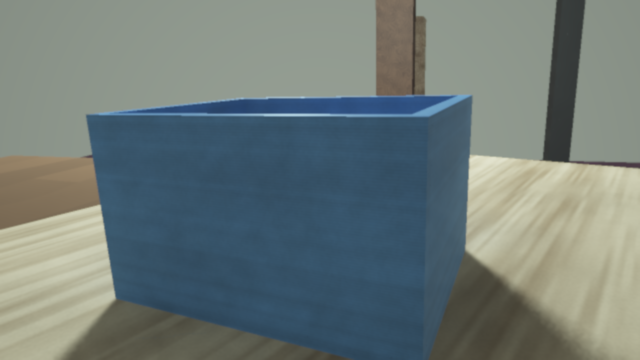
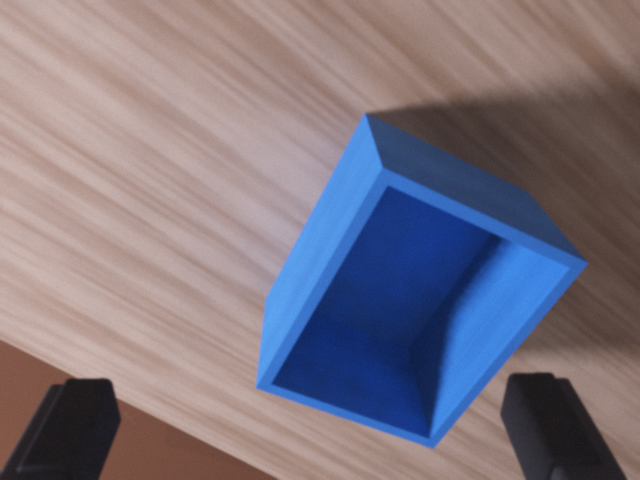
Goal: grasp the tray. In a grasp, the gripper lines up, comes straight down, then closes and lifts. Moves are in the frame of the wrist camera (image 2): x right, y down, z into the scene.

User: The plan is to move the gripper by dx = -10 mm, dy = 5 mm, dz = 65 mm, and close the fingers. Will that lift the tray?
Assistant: No.

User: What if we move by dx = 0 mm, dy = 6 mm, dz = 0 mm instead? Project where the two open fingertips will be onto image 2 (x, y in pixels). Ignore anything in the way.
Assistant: (117, 430) and (502, 424)

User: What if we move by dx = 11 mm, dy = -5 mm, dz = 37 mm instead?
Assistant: (206, 342) and (498, 338)
